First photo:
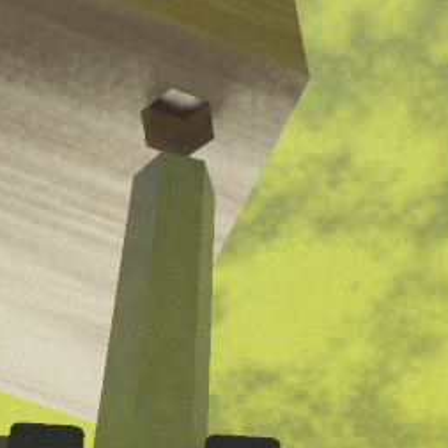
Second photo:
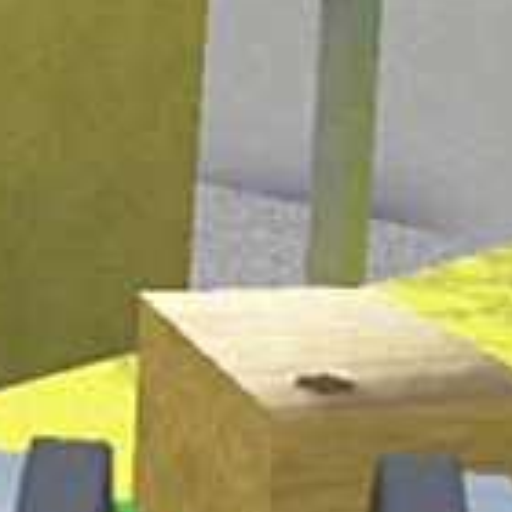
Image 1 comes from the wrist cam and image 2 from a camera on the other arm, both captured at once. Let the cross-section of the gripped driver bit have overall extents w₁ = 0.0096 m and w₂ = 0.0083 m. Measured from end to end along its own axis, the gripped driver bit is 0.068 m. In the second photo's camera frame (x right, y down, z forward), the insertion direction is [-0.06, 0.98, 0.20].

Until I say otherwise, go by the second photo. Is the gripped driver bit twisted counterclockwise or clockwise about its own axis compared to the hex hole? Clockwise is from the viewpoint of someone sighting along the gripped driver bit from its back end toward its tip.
Counterclockwise
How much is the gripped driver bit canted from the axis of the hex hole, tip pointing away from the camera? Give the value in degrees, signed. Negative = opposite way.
-3
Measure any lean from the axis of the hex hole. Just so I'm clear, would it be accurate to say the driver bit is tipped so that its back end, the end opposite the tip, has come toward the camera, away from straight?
No
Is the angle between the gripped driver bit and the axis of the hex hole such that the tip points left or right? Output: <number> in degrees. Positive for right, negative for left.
1
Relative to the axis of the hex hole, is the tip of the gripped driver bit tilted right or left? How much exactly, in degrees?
Right, 1°
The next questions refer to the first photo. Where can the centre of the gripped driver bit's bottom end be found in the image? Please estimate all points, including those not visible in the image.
[174, 183]
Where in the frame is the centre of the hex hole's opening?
[177, 124]
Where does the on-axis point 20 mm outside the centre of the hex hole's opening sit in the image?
[173, 205]
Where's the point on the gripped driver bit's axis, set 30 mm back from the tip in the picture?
[158, 358]
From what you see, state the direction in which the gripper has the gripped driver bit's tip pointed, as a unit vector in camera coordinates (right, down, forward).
[0.11, -0.57, 0.81]
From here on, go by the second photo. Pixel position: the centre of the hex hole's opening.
[324, 383]
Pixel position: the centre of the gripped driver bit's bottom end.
[334, 283]
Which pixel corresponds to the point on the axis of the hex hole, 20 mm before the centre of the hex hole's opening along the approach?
[337, 249]
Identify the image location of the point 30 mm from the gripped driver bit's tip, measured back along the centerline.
[347, 71]
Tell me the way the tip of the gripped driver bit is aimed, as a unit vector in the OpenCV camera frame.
[-0.05, 0.99, 0.15]
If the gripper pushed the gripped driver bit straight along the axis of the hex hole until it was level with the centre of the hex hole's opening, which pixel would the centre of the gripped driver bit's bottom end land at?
[324, 383]
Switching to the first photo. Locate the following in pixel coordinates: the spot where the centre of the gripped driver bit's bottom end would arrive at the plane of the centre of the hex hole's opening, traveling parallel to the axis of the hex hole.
[177, 124]
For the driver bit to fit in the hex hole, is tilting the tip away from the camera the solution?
Yes
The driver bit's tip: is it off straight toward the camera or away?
Toward, by 3°.
